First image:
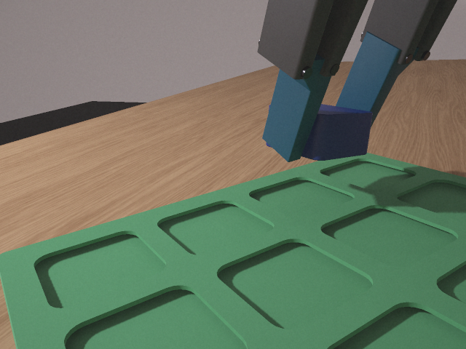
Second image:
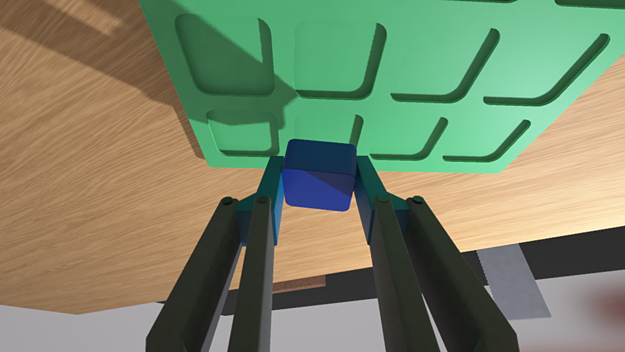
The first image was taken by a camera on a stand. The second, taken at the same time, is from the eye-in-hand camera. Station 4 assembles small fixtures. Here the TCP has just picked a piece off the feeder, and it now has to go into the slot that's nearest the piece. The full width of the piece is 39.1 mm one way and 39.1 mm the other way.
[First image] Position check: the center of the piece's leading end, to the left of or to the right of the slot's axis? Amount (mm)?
Right, 7.6 mm

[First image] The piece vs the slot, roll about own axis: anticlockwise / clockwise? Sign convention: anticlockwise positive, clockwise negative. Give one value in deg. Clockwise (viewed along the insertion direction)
2.6

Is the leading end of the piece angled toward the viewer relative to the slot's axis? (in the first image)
Yes

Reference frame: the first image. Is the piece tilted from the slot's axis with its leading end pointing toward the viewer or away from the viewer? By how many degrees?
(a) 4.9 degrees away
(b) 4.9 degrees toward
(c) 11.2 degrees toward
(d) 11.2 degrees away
b

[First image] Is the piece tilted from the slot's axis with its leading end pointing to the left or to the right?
Left

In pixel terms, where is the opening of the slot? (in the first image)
(300, 194)

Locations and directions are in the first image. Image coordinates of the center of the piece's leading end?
(315, 149)

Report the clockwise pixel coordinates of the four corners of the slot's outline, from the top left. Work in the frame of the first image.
(243, 193), (302, 175), (360, 196), (297, 220)

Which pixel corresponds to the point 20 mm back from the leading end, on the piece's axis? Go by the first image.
(319, 110)

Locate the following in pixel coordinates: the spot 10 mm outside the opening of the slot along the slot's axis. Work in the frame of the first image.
(300, 177)

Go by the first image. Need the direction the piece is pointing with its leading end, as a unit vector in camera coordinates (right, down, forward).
[-0.06, 0.96, 0.27]

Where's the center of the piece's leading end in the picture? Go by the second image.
(321, 162)

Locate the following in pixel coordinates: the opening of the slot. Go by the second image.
(326, 138)

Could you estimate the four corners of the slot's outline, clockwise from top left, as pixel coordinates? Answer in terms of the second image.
(294, 112), (366, 114), (353, 159), (294, 158)

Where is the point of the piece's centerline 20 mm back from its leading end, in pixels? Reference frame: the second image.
(317, 190)

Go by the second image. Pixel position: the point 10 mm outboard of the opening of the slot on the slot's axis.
(327, 149)

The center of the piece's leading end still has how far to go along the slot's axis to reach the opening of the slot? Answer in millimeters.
25.8 mm

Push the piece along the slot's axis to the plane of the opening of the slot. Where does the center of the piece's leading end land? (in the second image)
(320, 132)

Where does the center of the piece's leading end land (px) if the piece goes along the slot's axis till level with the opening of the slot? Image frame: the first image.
(314, 195)

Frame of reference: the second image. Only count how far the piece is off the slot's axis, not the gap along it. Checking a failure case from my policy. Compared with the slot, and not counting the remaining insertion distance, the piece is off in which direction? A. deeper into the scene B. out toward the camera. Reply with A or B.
B
